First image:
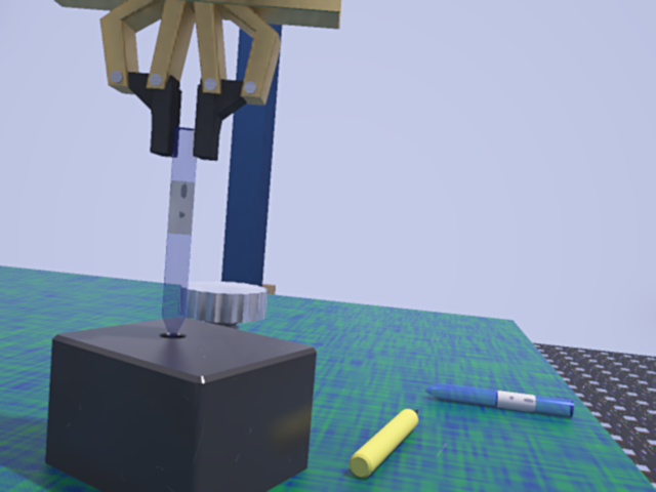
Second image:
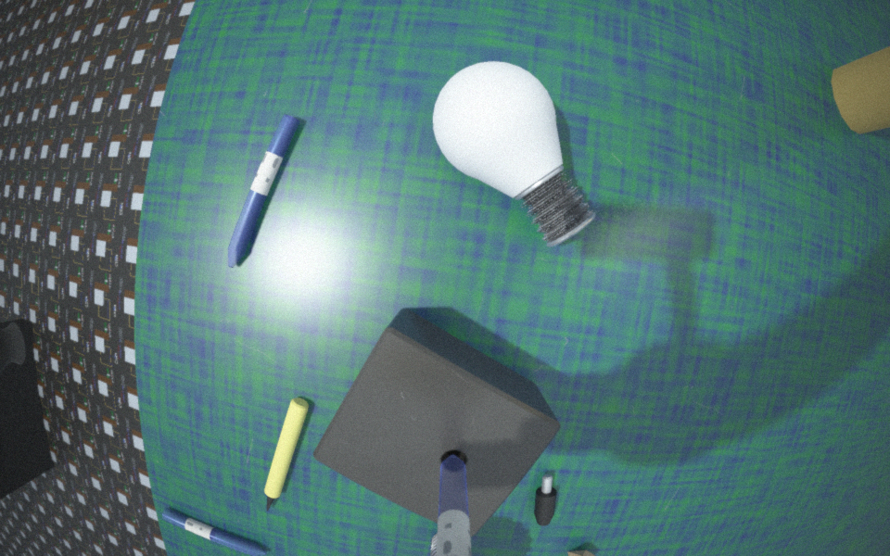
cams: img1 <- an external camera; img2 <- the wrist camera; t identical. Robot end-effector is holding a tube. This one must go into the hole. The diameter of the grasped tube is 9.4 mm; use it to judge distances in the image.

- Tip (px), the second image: [452, 457]
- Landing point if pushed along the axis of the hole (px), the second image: [452, 457]
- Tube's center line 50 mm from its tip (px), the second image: [453, 539]
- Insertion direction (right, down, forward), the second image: [0.01, -0.08, 1.00]
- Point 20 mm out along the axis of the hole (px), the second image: [454, 489]
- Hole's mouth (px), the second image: [453, 461]
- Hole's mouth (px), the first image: [172, 335]
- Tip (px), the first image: [172, 336]
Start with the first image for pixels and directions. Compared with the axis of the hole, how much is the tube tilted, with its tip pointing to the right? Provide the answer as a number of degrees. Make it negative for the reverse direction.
0
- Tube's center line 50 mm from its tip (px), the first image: [180, 212]
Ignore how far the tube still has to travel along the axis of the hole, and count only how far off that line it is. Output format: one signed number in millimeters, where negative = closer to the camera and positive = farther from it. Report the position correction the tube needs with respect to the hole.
2.2
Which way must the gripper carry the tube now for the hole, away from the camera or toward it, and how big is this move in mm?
Away from the camera, 2.2 mm.
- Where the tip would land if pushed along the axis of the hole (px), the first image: [172, 336]
